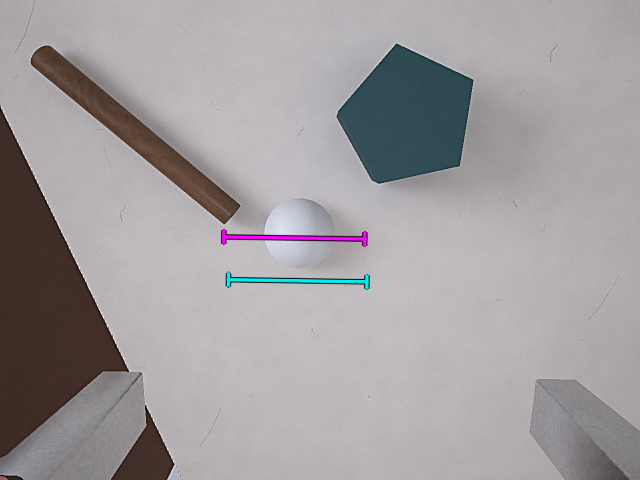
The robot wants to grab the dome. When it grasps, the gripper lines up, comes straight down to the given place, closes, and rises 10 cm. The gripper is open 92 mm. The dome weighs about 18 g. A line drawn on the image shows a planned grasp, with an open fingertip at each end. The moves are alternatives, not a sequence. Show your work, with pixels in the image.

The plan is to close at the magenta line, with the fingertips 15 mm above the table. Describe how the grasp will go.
Open fingertips: (223, 236) and (364, 239)
Way in: clear.
The fingers overlap it by 9 mm from their tips.
They meet a corner or a slope.
That's too steep for friction to hold.
Answer: It slips out of the fingers as they lift.

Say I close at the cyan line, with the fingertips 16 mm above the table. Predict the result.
Open fingertips: (228, 279) and (366, 281)
Way in: clear.
Between the pads: nothing. They close 4 mm to the side of it.
Answer: The fingers miss it, and close on air.
